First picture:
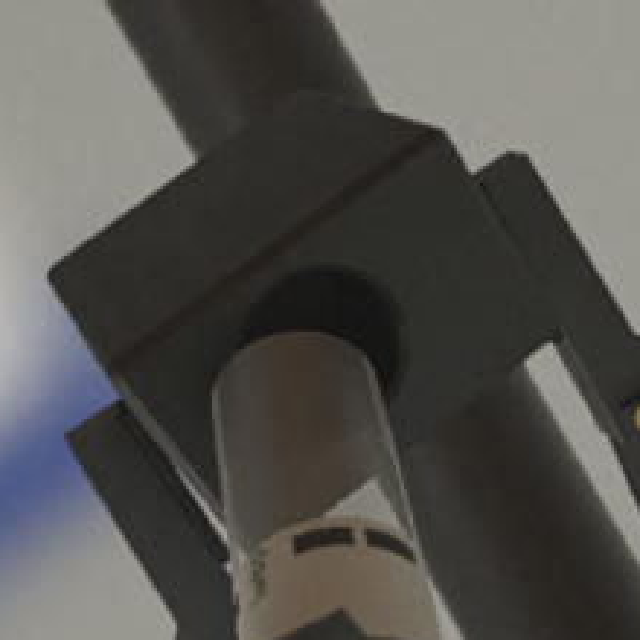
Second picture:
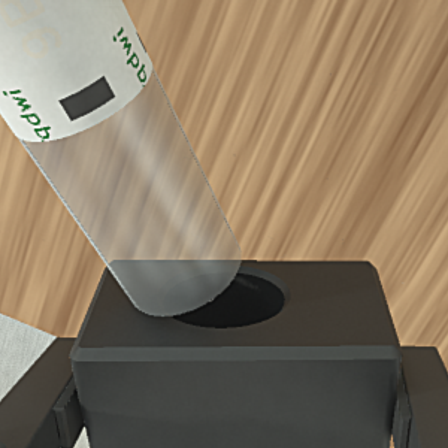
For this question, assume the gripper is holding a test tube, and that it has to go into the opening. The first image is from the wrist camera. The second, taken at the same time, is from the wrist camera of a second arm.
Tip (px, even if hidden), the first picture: (295, 393)
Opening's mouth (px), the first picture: (324, 354)
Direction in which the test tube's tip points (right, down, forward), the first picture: [-0.19, -0.62, 0.76]
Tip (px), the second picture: (187, 275)
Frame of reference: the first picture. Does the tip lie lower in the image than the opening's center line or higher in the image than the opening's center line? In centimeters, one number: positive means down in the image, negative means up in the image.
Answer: 0.4
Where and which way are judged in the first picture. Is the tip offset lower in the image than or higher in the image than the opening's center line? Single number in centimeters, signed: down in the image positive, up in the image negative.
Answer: 0.4
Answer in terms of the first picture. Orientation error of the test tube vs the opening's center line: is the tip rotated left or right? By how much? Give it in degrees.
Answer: Right, 8.4°
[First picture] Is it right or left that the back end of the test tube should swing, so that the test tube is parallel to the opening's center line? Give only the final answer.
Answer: Right
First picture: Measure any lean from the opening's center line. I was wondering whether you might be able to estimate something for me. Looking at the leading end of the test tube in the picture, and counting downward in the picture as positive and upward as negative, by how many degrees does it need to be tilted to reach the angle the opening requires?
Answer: +22.2°
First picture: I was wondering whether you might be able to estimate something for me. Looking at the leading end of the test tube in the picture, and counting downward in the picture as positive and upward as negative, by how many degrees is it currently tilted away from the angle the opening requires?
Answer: -22.2°
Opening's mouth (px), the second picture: (224, 294)
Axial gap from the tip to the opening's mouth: 0.4 cm
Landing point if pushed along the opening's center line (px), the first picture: (286, 385)
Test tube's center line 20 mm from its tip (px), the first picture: (313, 491)
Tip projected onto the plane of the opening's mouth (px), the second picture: (188, 295)
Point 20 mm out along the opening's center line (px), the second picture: (219, 192)
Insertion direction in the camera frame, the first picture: [-0.35, -0.27, 0.90]
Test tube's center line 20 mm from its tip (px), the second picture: (136, 188)
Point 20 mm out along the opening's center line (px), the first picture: (368, 391)
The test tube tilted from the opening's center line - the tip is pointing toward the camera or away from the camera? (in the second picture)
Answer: Away
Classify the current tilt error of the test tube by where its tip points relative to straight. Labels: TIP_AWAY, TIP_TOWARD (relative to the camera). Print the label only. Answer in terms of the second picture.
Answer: TIP_AWAY
